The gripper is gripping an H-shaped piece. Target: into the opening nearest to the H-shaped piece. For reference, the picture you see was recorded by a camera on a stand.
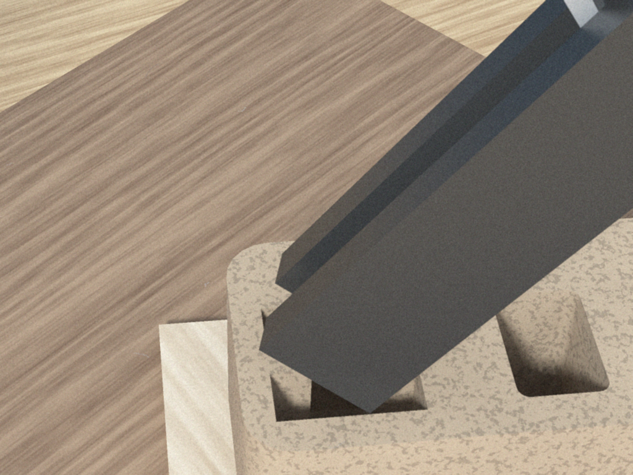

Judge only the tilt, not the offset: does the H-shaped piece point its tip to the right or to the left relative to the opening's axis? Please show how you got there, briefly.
Tip at [325, 332]
50 mm back along its center line: [454, 219]
If it were straight, that would be at [333, 177]
The difference has a component of 124.1 px to the right
At about 4.62 px/mm, that's 124.1 / 4.62 = 26.9 mm
Its upper end leans asin(26.9 / 50) = 33° that way, so its tip points to the left
Answer: Left
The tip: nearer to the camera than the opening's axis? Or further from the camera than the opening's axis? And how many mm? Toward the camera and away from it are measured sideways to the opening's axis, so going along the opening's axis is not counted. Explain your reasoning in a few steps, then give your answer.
Tip at [325, 332], opening at [341, 357]
Gap along the axis ≈ 8.7 mm
Pushed straight in, it lands at [323, 355]
Its miss has a component of 0.6 px further from the camera
Scale that way ≈ 3.13 px/mm
Offset = 0.6 / 3.13 = 0.2 mm
Answer: Further, 0.2 mm
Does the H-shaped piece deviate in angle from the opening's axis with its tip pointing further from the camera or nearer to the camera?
Further
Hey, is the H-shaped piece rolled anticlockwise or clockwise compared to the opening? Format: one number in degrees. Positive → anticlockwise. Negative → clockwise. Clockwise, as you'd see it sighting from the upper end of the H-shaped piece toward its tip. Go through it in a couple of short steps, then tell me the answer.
Across its tip, its midline runs from [270, 300] to [378, 362]
Matched to the opening, that would run from [269, 315] to [378, 348]
So it's rolled about 16° clockwise
Answer: -16
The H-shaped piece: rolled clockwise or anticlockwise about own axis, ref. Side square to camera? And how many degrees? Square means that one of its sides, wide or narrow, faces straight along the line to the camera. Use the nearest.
Anticlockwise, 27°
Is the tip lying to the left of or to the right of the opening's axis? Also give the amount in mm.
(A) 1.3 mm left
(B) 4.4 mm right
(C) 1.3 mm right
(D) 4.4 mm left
D
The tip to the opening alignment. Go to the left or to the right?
Right
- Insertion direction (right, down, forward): [-0.03, 0.71, 0.70]
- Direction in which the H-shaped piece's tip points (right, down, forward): [-0.56, 0.53, 0.64]
